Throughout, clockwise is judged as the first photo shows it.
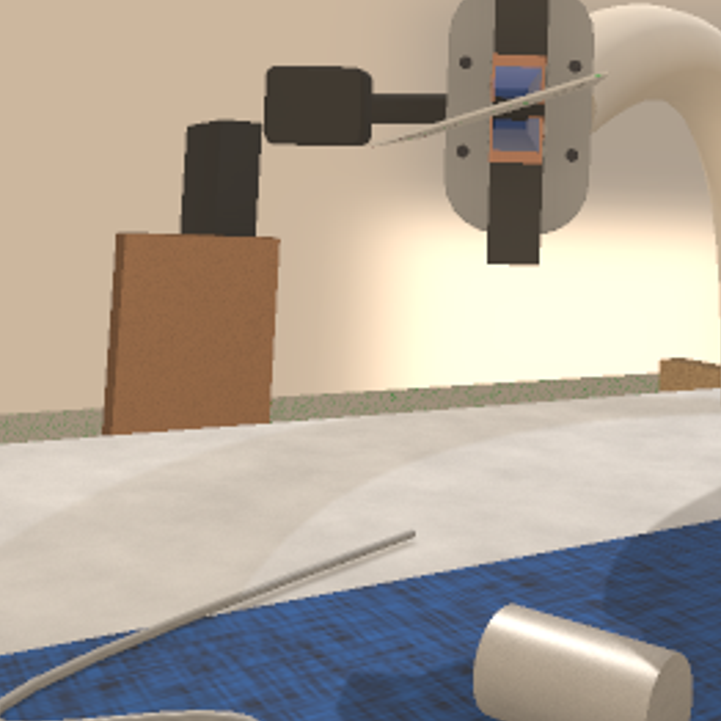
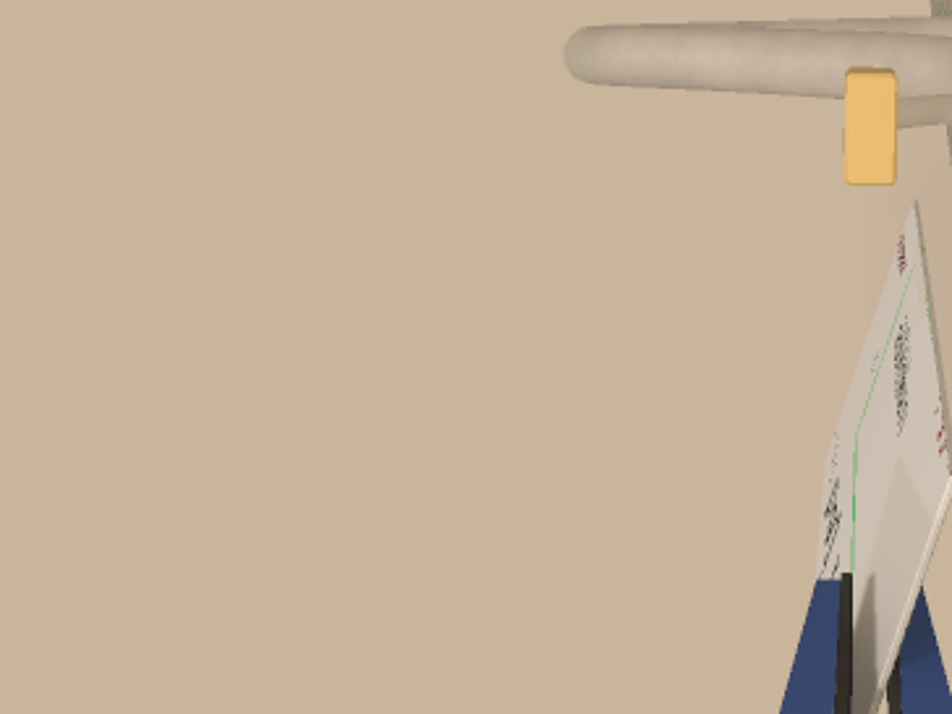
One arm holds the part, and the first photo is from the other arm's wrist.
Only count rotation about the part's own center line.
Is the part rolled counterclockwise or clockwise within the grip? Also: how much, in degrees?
19.1° counterclockwise
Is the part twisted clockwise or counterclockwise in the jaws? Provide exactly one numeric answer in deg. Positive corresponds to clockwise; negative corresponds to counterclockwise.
-19.1
